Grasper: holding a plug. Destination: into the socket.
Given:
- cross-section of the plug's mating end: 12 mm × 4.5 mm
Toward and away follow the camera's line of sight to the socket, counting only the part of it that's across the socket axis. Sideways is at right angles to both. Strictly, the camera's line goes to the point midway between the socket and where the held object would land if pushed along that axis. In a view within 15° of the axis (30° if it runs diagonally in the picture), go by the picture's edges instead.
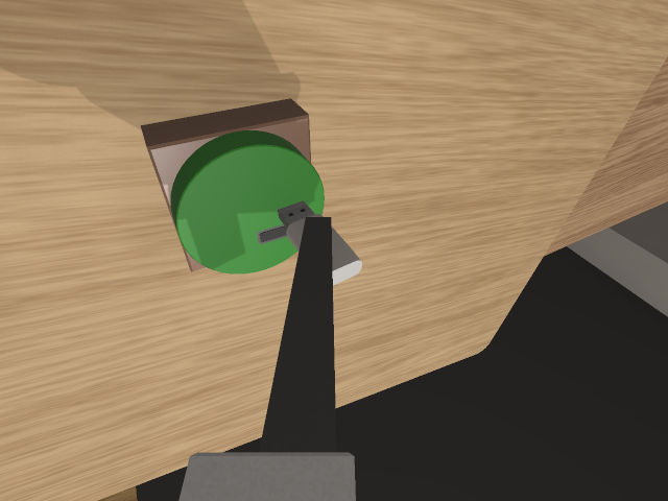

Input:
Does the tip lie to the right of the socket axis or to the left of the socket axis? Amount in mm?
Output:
Right, 11.6 mm

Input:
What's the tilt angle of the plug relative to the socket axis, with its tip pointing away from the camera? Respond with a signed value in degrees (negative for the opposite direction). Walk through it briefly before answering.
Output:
If it were straight, the plug would be seen about 39° from end-on
It's seen about 45° from end-on
Its back end leans 45 - 39 = 6° further from the camera, so its tip points nearer to the camera
Answer: -6

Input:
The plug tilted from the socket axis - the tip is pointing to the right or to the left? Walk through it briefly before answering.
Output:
Tip at [291, 208]
30 mm back along its center line: [327, 253]
If it were straight, that would be at [321, 252]
The difference has a component of 4.4 px to the right
At about 2.73 px/mm, that's 4.4 / 2.73 = 1.6 mm
Its back end leans asin(1.6 / 30) = 3° that way, so its tip points to the left
Answer: Left

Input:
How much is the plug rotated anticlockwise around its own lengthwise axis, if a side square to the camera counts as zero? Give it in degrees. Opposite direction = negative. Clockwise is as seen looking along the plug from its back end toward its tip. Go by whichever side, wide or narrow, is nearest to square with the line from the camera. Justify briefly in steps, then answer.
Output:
Across its tip, its midline runs from [277, 213] to [303, 204]
Square to the camera, that would run from [279, 218] to [302, 199]
So it's rolled about 26° clockwise
Answer: -26

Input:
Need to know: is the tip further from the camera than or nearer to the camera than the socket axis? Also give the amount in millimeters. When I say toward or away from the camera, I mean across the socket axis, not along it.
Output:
Nearer, 7.2 mm

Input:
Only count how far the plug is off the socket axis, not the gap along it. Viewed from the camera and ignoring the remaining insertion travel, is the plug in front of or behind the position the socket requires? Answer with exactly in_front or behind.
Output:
in_front

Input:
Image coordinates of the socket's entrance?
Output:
[274, 233]

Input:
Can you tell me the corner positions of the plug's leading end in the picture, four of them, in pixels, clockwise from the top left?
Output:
[277, 209], [303, 200], [304, 208], [278, 217]

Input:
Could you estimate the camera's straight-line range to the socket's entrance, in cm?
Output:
16.7 cm

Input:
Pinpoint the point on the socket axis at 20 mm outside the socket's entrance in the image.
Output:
[291, 262]

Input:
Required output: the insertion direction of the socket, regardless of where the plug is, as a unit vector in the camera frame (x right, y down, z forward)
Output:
[-0.44, -0.60, 0.67]

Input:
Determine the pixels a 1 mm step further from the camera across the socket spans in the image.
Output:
1.8

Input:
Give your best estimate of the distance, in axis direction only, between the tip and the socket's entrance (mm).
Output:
0.7 mm

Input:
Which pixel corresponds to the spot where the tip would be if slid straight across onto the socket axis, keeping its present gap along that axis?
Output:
[274, 234]

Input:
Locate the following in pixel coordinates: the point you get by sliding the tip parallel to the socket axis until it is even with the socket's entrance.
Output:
[290, 208]
